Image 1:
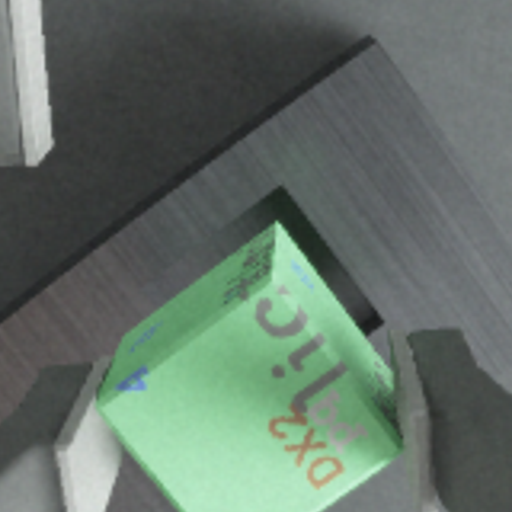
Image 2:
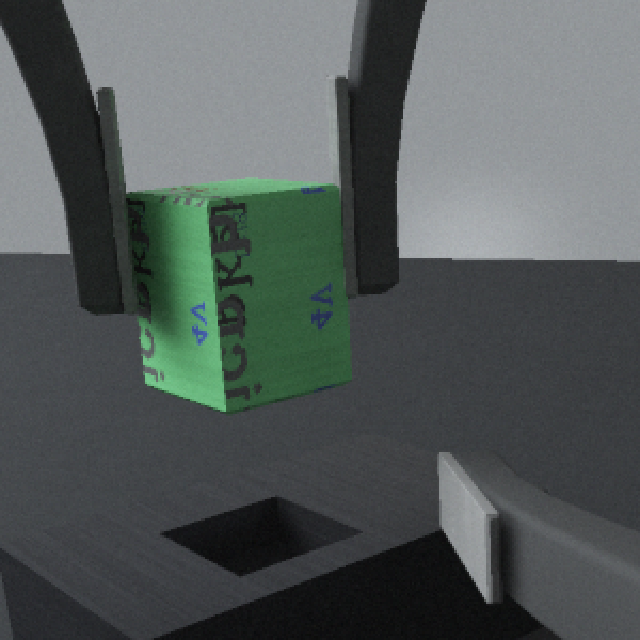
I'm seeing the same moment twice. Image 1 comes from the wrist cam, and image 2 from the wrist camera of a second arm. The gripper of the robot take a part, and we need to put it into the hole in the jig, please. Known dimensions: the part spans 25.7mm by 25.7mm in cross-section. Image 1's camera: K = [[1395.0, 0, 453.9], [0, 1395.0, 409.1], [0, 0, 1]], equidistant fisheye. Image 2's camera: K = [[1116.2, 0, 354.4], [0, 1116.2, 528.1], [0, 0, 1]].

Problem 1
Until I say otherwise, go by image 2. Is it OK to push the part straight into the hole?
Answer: Yes. It's lined up and straight, so guide it straight in.

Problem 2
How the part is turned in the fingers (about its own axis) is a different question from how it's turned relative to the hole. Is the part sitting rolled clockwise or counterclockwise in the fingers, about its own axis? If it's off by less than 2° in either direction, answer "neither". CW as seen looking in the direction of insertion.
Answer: counterclockwise

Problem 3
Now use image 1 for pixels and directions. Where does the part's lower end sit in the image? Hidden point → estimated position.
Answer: (258, 352)

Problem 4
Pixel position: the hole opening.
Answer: (263, 305)

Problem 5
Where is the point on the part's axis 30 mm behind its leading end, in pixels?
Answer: (250, 420)

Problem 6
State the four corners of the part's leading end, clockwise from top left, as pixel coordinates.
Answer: (134, 335), (276, 229), (381, 369), (241, 469)

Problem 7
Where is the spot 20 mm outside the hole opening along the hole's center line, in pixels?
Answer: (260, 338)

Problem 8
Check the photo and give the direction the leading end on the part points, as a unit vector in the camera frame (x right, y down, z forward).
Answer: [-0.11, -0.30, 0.95]

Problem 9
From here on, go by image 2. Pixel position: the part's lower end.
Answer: (248, 386)

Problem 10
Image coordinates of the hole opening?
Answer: (260, 532)

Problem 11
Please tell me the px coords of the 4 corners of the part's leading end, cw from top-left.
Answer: (153, 388), (265, 362), (345, 384), (228, 415)

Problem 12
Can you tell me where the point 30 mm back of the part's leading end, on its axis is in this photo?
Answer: (232, 208)

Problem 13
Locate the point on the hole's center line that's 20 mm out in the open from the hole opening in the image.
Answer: (251, 428)

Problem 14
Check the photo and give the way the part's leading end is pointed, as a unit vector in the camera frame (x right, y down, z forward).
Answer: [0.05, 0.92, 0.38]

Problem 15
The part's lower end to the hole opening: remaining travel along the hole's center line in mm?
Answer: 27 mm

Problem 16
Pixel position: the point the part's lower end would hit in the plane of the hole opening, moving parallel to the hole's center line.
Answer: (260, 532)

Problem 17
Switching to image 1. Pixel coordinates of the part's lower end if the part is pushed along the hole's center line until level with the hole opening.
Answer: (263, 305)
